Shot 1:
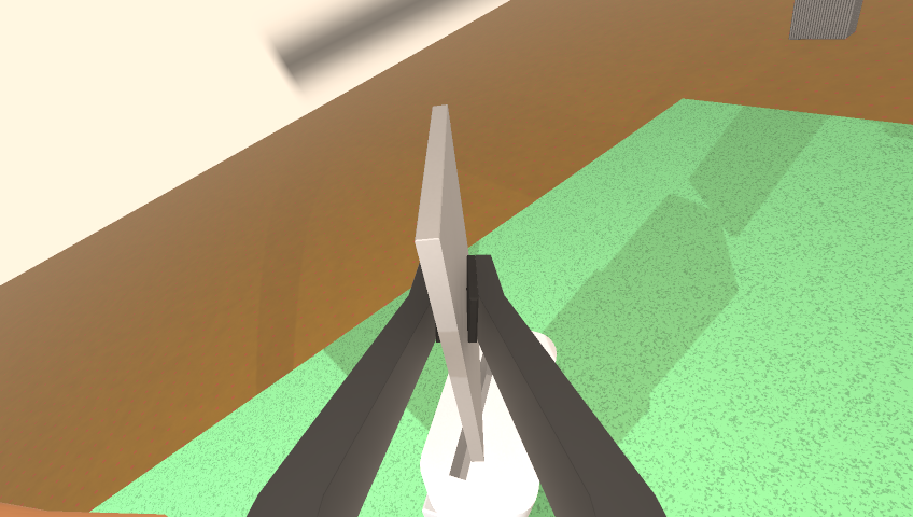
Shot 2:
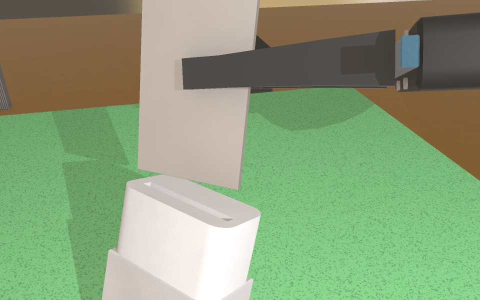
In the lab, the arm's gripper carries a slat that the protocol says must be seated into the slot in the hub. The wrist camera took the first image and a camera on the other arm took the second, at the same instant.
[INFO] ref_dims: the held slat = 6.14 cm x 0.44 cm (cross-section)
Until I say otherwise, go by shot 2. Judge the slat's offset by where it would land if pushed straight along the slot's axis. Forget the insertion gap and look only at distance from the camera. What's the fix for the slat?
Move it away from the camera.
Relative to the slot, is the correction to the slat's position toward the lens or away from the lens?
Away from the lens
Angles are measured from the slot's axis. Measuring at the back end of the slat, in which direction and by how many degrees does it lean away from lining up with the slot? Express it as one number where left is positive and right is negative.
+6°
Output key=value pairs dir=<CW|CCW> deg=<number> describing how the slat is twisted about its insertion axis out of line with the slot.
dir=CCW deg=16
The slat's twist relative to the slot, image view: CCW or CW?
CCW
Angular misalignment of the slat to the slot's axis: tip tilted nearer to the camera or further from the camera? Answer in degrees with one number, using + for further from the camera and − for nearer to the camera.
4
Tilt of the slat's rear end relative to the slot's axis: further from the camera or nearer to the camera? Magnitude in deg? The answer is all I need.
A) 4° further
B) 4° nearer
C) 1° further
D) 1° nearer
B
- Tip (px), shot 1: (475, 381)
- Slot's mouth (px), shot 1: (478, 398)
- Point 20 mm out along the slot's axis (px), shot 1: (478, 375)
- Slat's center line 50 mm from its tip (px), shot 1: (460, 298)
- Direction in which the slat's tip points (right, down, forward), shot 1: [0.13, 0.74, 0.67]
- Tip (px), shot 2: (187, 178)
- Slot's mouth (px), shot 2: (186, 200)
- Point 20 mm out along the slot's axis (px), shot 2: (192, 167)
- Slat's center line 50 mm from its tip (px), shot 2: (193, 90)
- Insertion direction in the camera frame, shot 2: [-0.19, 0.96, 0.21]
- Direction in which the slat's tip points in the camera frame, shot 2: [-0.10, 0.95, 0.29]
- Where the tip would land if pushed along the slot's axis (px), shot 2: (183, 200)
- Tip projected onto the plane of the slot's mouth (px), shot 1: (475, 395)
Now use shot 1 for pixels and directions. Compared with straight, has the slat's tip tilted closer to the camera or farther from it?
Closer to the camera.
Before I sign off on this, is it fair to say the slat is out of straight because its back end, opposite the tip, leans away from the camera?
Yes
